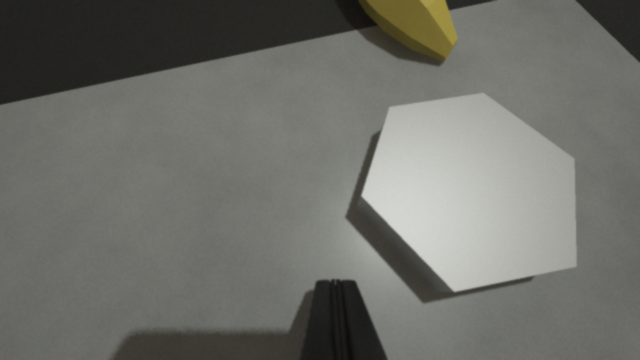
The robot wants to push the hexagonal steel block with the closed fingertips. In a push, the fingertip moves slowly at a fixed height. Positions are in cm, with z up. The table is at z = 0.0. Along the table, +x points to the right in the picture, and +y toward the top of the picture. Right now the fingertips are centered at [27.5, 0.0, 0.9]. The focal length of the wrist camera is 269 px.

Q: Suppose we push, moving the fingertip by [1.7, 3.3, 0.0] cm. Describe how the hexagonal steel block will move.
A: It slides, and turns clockwise by about 15° (seen from above).

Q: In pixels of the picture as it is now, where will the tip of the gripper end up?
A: [381, 181]

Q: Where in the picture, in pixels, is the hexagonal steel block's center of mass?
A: [460, 185]

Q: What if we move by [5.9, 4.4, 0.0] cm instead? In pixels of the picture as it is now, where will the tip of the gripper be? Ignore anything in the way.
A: [495, 155]
